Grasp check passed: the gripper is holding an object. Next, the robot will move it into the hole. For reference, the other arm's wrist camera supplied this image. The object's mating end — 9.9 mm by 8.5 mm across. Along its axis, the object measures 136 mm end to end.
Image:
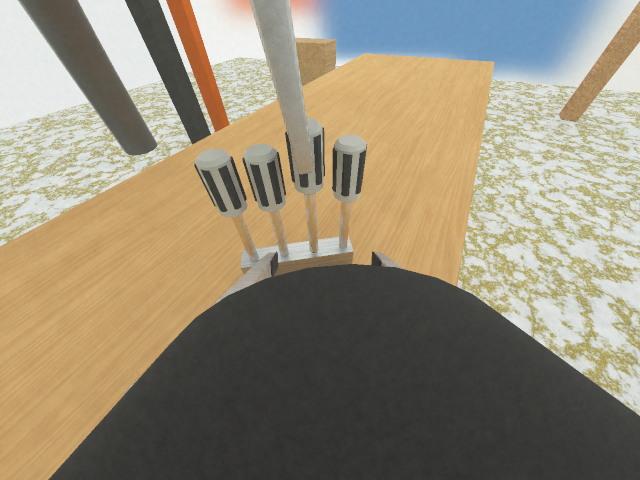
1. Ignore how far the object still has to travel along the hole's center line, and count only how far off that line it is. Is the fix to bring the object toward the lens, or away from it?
Away from the lens, 4 mm.
